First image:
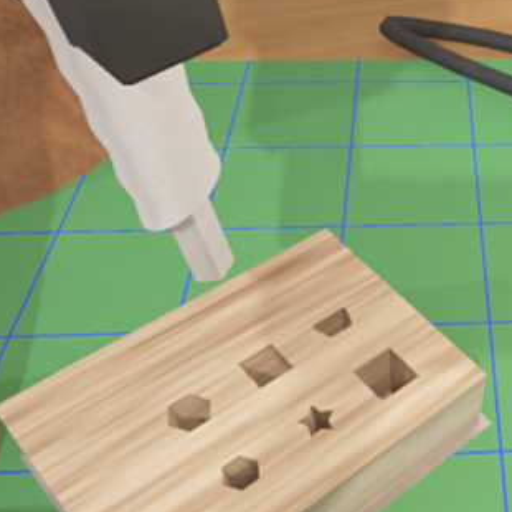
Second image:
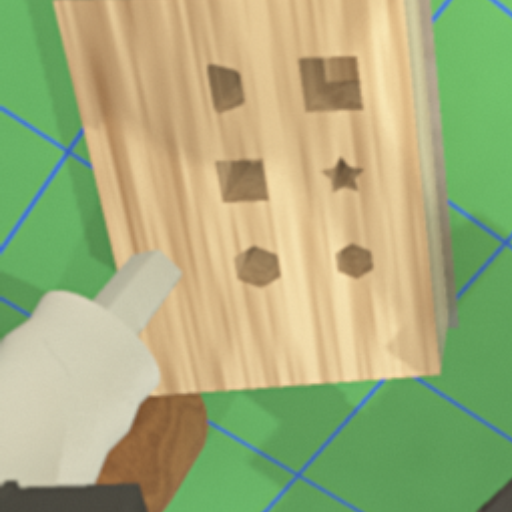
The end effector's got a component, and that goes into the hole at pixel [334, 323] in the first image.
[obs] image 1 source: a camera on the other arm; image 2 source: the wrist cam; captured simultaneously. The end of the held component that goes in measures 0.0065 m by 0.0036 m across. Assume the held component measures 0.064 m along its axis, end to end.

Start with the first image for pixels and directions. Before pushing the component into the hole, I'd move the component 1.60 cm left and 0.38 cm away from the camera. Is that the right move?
Not yet. That move goes the wrong way. Swing the component's back end 6 degrees right, pivoting on its tip. Twist it 32 degrees clockwise, as seen from its back end. Move the component 1.60 cm right and 0.38 cm away from the camera. Then slide it straight in.
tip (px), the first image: (217, 267)
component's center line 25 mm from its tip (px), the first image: (150, 119)
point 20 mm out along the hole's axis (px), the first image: (324, 242)
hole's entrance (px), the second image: (226, 88)
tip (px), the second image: (160, 267)
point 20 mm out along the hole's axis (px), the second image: (174, 140)
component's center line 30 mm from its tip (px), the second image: (19, 448)
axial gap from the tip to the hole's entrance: 2.19 cm
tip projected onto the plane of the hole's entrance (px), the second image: (217, 193)
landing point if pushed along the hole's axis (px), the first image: (244, 357)
